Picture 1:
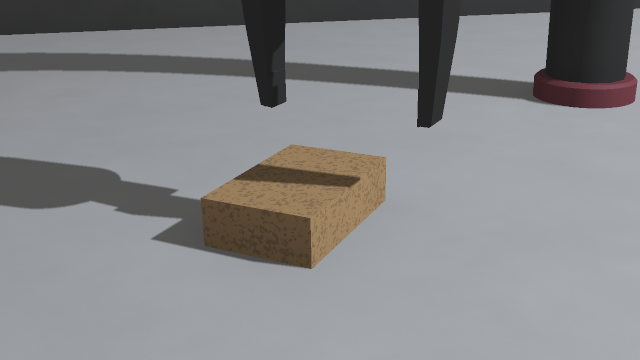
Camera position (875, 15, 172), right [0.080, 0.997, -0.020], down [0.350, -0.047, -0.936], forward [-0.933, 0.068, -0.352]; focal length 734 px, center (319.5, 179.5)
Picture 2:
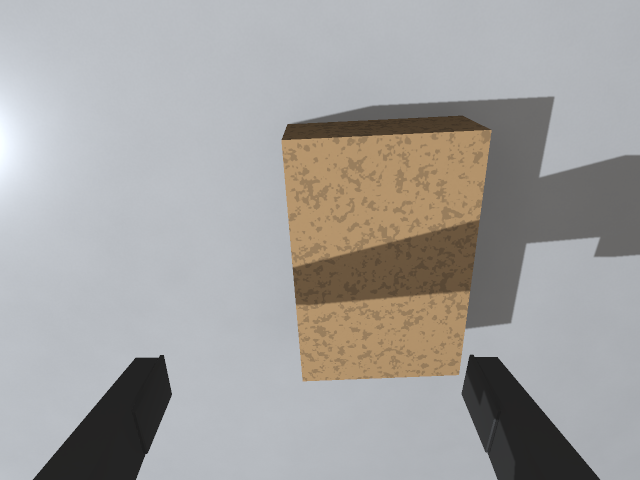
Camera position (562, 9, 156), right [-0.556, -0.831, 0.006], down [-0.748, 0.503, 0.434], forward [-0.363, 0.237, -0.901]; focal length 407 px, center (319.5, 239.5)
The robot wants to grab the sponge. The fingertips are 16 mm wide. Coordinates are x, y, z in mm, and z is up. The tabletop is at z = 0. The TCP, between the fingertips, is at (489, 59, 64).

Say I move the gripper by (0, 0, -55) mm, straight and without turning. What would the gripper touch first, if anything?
The sponge

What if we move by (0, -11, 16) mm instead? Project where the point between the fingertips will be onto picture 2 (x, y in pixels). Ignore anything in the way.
(352, 401)

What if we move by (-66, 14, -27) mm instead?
(378, 439)

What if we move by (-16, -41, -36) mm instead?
(433, 282)

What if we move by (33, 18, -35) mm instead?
(222, 264)

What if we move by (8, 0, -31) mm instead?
(305, 297)

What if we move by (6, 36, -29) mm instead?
(228, 349)
